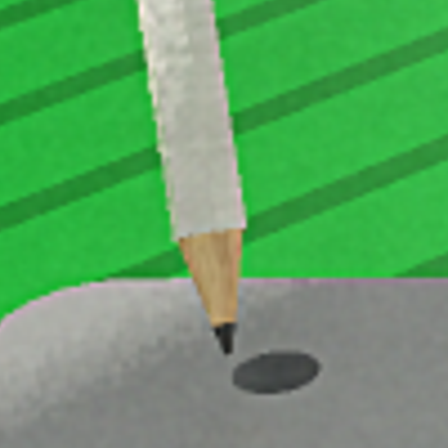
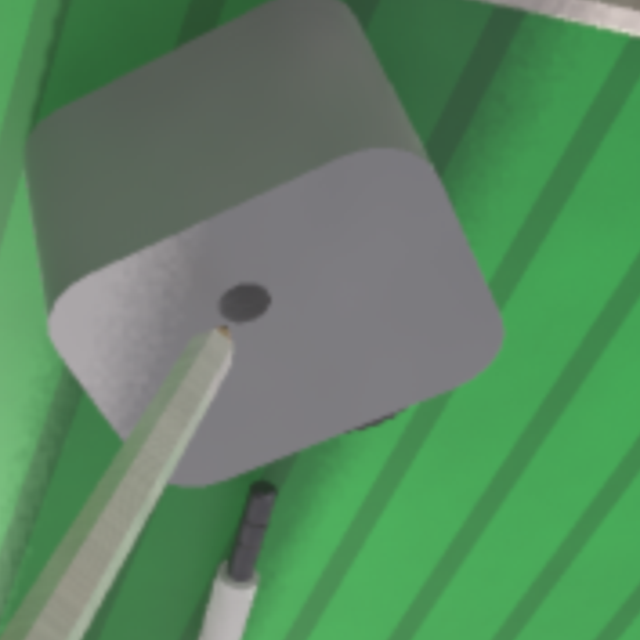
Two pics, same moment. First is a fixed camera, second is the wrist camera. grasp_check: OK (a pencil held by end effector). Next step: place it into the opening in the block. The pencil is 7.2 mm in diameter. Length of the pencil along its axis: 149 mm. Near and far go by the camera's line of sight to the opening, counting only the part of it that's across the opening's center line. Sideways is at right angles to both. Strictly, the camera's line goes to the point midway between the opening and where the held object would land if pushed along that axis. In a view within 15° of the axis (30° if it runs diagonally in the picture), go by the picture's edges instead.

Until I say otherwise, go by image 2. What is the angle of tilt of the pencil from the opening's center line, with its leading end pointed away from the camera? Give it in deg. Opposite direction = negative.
27

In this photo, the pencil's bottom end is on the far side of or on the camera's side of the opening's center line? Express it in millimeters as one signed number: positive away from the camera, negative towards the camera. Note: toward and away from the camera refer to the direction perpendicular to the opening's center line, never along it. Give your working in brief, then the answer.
Image 2: leading end at (225, 327), opening at (244, 303)
Image 1: leading end at (228, 354), opening at (276, 372)
Let g be the gap along the axis, d the offset away from image 2's camera, and s the offset to the right in image 2
s ≈ -3.8 mm
In image 2 it looks 2.8 mm out along the axis: 0.67 g + 0.74 d + 0.01 s = 2.8
In image 1 it looks 2.2 mm out along the axis: 0.89 g - 0.41 d - 0.21 s = 2.2
Solving: g = 2.4 mm, d = 1.7 mm
Answer: 1.7

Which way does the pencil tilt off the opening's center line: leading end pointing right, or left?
right

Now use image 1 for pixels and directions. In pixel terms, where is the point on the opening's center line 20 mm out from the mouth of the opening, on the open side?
(253, 175)

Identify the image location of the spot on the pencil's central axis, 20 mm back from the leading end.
(195, 139)

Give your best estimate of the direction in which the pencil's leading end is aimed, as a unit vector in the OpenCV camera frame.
[0.17, 0.95, -0.27]

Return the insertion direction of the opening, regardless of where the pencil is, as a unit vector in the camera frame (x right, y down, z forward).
[0.09, 0.96, 0.25]

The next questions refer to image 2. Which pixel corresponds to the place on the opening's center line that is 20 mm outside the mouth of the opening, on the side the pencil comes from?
(271, 389)

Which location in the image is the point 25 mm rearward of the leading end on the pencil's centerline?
(192, 383)

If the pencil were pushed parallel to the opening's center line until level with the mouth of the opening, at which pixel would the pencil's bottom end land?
(223, 317)

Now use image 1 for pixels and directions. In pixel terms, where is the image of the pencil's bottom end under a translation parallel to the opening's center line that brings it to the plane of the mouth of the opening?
(230, 377)

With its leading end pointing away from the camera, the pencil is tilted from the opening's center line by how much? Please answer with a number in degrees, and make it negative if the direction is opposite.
-31

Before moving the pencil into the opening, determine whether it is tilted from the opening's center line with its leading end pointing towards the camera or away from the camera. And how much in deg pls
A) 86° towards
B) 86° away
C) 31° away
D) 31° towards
D
